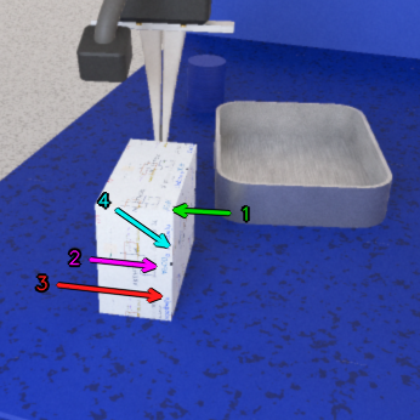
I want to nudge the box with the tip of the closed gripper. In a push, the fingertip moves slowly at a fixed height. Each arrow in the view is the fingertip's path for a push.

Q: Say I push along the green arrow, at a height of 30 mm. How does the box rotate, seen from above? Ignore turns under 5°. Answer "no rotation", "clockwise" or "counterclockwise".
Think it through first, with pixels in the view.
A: The push goes from [228, 213] to [175, 210].
In the view, it goes mostly left.
The center of mass is at [149, 225]. Projected to the push's height, it's at [149, 241].
The push's line passes above the center of mass.
Pushing left, above the center of mass, turns it counterclockwise.
Answer: counterclockwise
